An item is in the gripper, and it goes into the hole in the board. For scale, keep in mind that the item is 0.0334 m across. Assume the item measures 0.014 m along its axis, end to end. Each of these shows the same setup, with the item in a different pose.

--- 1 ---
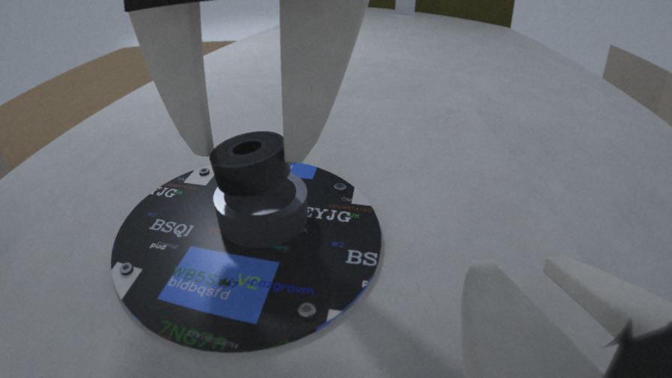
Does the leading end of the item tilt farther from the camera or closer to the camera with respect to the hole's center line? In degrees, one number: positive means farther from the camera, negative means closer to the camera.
-2
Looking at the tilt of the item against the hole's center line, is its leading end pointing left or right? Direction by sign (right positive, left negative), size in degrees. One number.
7
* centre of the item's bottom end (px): (253, 174)
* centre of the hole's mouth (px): (259, 192)

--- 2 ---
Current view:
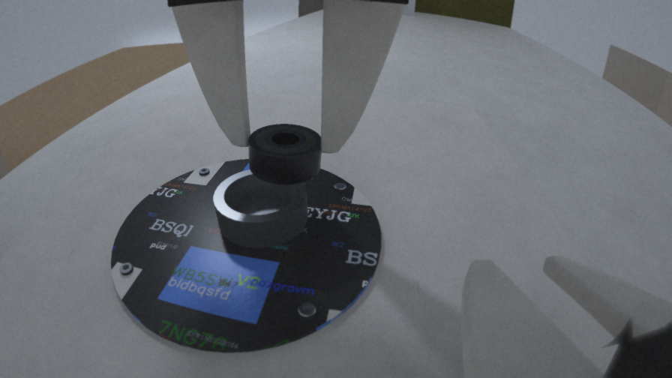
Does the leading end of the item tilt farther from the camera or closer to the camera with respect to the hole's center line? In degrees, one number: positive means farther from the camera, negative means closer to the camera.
1
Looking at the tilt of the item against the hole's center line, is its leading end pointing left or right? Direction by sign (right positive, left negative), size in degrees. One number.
-3
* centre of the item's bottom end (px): (284, 164)
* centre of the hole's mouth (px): (259, 192)

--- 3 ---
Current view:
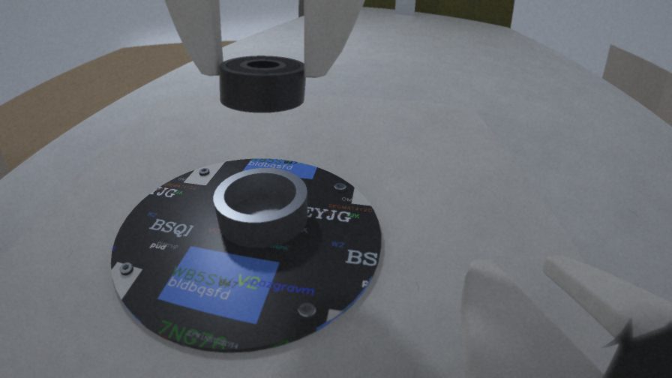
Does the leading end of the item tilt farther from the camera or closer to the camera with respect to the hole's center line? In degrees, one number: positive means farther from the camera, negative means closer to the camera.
0
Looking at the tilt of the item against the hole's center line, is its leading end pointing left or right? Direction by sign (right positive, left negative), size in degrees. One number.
-4
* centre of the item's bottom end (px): (262, 97)
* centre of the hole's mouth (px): (259, 192)

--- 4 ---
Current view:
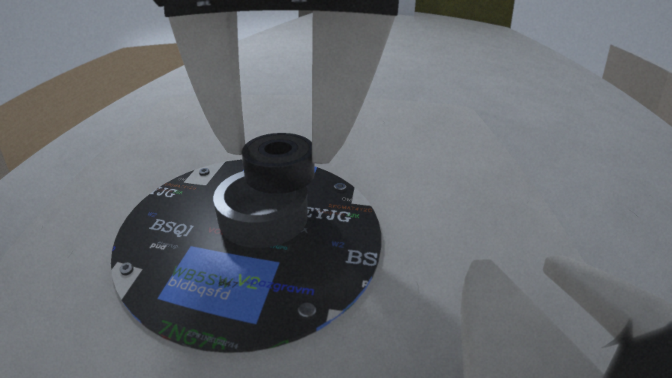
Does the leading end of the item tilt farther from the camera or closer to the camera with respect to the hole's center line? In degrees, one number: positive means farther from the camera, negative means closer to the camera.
0
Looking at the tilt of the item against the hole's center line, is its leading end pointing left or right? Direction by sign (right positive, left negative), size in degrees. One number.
0
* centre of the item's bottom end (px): (279, 173)
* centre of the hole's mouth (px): (259, 192)

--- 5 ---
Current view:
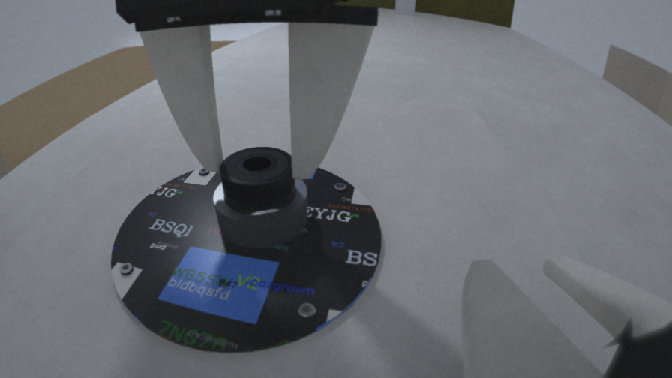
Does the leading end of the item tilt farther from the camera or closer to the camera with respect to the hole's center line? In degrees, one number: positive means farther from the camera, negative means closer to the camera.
0
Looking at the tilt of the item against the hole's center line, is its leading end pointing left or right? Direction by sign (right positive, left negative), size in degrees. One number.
0
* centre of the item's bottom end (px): (259, 189)
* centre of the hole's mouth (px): (259, 192)

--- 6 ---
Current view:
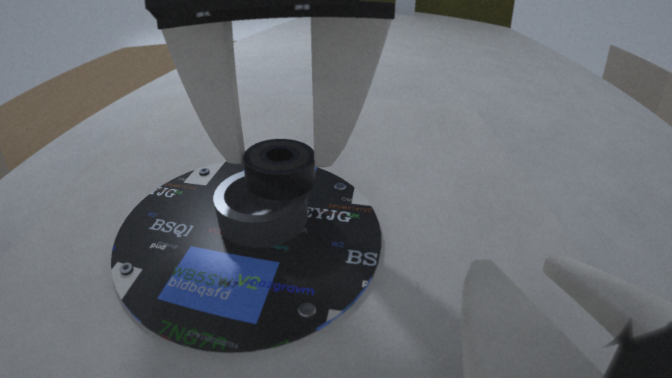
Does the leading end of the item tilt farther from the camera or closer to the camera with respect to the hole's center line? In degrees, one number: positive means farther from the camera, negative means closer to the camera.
1
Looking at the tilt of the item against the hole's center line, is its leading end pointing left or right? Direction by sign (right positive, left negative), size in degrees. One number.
-2
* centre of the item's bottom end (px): (279, 179)
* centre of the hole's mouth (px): (259, 192)
